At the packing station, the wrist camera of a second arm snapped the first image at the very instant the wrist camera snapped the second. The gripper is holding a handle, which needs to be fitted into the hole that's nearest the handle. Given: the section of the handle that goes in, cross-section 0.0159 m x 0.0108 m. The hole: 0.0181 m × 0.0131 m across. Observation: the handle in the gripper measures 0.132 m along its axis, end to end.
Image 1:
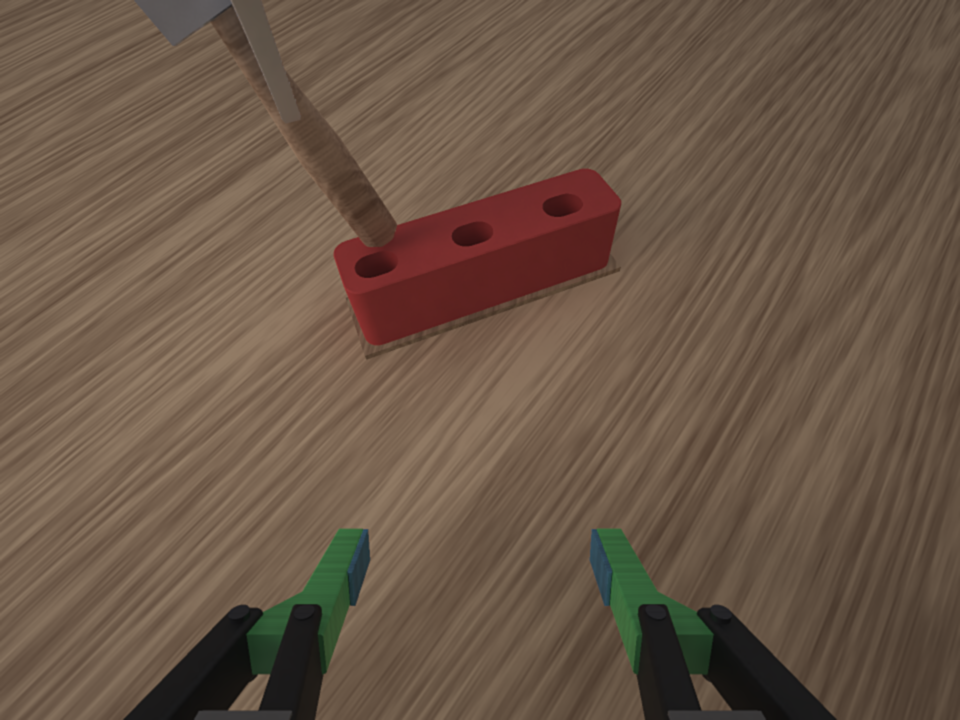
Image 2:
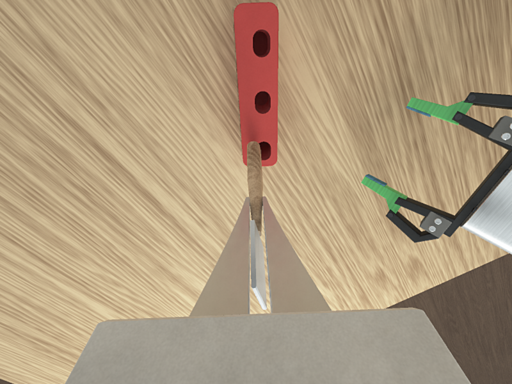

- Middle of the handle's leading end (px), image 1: [384, 238]
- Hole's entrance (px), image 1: [376, 264]
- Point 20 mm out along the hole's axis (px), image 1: [364, 226]
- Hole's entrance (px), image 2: [263, 151]
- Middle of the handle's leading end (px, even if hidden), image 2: [253, 146]
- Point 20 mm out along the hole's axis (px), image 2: [264, 159]
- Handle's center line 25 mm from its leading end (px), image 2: [254, 164]
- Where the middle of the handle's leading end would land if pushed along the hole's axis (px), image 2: [253, 144]
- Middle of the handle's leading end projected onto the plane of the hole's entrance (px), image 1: [386, 245]
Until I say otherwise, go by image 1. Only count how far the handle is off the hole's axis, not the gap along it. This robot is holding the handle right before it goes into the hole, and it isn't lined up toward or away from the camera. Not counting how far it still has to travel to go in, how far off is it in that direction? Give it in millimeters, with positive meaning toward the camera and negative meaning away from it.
-9.2 mm
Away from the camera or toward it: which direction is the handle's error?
Away from the camera.
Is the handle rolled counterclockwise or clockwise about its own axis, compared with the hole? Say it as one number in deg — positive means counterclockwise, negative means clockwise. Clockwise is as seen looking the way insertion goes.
10
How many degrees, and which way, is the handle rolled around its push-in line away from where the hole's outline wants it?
10° counterclockwise.
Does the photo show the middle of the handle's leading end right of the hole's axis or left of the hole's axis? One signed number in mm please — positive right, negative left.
6.0
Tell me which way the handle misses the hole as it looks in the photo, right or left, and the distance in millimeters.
Right, 6.0 millimeters
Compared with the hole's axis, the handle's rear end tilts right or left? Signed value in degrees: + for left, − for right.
16
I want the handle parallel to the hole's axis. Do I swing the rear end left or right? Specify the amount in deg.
16° right
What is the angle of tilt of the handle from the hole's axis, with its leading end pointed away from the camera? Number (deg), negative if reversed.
1
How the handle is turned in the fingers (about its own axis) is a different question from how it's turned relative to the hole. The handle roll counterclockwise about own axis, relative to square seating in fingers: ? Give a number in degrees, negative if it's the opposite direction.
10
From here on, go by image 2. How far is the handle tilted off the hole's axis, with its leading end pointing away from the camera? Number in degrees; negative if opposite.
-16
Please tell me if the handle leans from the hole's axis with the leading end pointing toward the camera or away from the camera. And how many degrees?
16° toward
